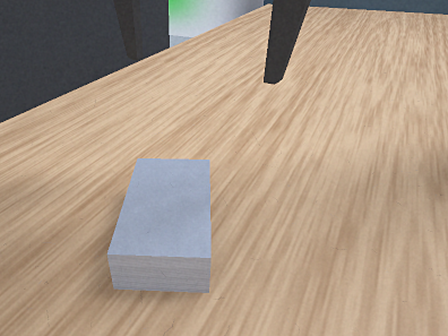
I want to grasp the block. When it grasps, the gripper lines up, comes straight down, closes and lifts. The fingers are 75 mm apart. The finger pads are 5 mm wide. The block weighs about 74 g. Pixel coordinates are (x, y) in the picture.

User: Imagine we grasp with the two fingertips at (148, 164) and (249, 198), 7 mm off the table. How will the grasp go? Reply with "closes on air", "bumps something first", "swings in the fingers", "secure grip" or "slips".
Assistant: slips
